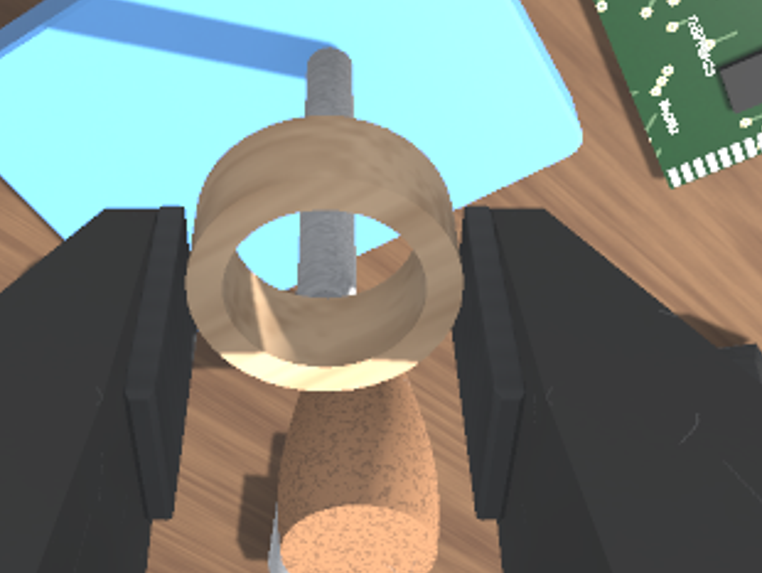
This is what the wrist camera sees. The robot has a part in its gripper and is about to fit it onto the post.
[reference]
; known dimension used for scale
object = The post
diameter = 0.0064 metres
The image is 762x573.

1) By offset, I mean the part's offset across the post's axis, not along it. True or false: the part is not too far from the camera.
True

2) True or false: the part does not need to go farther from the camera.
False
